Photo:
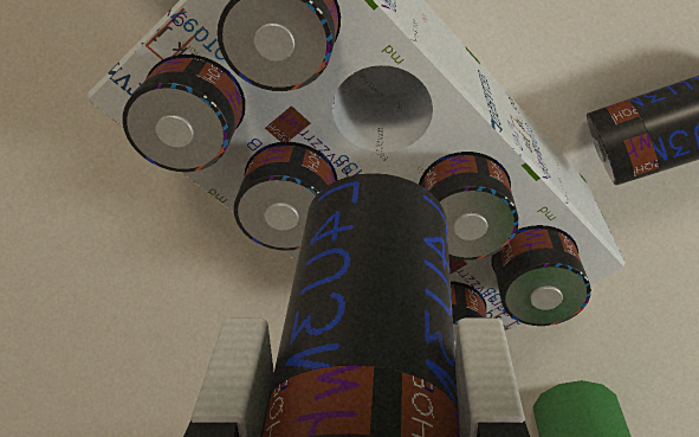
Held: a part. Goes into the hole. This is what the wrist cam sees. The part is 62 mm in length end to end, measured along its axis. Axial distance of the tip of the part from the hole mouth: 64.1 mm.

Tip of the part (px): (376, 223)
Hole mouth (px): (382, 110)
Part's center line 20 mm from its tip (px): (371, 298)
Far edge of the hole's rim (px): (380, 152)
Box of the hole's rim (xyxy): [332, 65, 432, 152]
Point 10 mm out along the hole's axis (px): (381, 126)
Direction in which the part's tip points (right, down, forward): [0.04, -0.56, 0.83]
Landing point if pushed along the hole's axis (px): (382, 92)
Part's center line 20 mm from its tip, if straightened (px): (373, 291)
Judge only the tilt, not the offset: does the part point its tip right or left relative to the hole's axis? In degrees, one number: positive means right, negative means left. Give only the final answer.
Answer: 1
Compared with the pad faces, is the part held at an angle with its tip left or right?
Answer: Right
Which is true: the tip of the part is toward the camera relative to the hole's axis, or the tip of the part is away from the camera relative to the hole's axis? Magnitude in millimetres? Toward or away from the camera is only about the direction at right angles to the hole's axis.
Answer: 7.0 mm toward
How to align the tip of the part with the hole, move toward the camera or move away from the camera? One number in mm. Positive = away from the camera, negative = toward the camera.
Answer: 7.0
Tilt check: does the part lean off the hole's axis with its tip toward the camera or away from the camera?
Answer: Toward
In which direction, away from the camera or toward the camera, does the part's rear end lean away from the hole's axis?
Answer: Away
